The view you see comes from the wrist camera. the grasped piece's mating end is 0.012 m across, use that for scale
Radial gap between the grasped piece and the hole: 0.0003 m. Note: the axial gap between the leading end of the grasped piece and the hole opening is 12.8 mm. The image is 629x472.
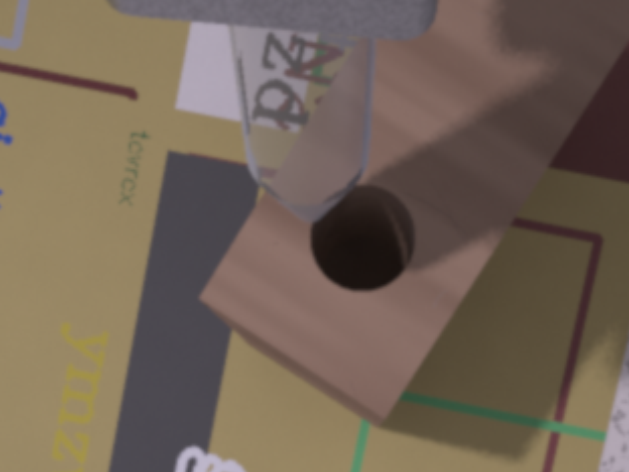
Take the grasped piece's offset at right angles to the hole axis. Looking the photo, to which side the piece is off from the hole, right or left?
Left

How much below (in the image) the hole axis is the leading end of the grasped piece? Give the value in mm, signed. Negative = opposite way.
0

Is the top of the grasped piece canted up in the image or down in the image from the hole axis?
up

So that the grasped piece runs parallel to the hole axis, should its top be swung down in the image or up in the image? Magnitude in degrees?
down, 18 deg

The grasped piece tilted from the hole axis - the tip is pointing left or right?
left

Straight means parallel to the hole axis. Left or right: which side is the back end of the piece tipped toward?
Right

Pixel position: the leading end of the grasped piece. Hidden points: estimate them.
(310,209)

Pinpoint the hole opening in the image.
(362,238)

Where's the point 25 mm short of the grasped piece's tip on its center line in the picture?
(304,48)

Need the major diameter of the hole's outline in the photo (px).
108 px

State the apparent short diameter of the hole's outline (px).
105 px

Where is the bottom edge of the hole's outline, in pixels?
(362,291)

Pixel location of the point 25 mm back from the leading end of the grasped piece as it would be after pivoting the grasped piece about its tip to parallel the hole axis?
(295,139)

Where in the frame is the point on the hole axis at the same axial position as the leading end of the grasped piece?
(362,213)

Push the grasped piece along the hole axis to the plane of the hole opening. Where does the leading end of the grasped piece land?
(315,234)
